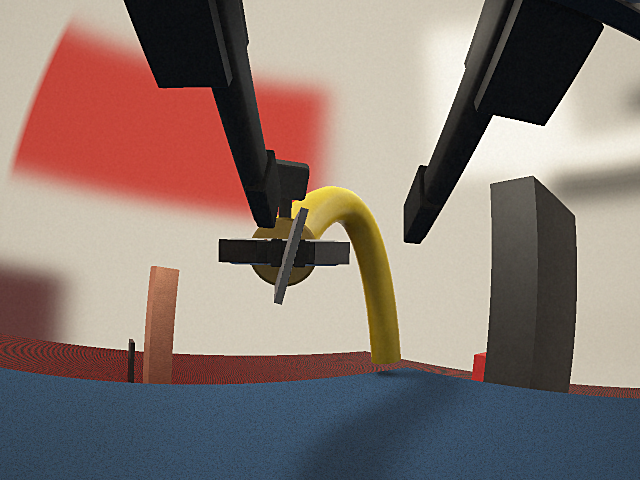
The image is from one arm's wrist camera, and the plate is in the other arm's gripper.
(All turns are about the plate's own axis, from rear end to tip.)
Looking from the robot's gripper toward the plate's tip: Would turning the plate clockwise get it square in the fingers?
yes
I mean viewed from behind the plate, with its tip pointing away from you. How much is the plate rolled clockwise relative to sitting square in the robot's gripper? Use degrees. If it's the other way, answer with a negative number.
-15
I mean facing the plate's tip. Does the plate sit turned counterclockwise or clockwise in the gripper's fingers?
clockwise
